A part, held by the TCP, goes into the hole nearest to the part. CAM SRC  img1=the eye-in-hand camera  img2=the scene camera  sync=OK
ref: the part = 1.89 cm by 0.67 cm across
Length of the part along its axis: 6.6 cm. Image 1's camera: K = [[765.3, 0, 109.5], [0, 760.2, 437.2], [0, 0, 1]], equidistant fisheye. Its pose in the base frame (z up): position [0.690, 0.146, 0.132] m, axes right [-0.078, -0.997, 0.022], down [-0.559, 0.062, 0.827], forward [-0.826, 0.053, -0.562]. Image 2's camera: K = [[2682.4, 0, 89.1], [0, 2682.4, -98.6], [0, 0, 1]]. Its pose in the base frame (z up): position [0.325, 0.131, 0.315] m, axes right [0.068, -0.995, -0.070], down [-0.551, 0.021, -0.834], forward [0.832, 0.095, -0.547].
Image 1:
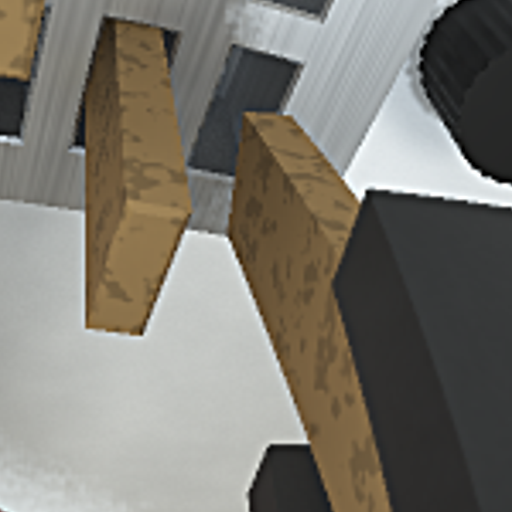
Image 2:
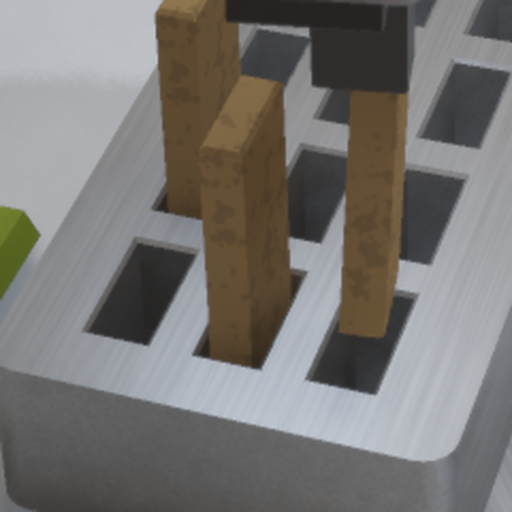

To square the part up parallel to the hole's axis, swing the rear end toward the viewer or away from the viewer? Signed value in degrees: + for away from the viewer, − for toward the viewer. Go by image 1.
11.1
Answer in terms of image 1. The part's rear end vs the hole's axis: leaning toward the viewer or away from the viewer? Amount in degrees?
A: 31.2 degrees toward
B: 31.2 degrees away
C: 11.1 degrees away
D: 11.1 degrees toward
D
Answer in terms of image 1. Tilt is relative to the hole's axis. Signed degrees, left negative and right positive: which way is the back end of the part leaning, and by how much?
+6.8°
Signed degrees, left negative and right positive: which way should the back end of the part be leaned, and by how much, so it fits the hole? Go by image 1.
-6.8°
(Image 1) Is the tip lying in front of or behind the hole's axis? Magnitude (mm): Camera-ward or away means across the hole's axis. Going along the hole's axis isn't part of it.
Behind, 4 mm
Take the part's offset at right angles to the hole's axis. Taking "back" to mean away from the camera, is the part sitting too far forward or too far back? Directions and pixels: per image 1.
too far back
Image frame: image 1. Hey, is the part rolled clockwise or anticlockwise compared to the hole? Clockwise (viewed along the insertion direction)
Anticlockwise
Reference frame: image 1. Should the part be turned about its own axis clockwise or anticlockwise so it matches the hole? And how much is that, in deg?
Clockwise, 9.7 degrees
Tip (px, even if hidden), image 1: (256, 173)
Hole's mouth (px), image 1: (241, 119)
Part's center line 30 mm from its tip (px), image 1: (319, 283)
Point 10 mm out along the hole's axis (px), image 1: (252, 157)
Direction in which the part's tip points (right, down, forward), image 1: [-0.07, -0.68, 0.73]
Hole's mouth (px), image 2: (363, 336)
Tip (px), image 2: (368, 306)
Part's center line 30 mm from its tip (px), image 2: (378, 124)
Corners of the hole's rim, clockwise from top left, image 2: (353, 283), (414, 295), (373, 391), (310, 378)
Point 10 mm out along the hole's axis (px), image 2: (362, 286)
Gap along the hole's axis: 9 mm
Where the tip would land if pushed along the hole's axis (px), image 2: (369, 352)
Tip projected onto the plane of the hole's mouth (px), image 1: (247, 138)
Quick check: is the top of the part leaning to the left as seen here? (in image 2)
No.
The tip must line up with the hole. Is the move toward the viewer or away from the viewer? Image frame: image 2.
Away
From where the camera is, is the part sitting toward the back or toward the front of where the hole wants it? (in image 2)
front
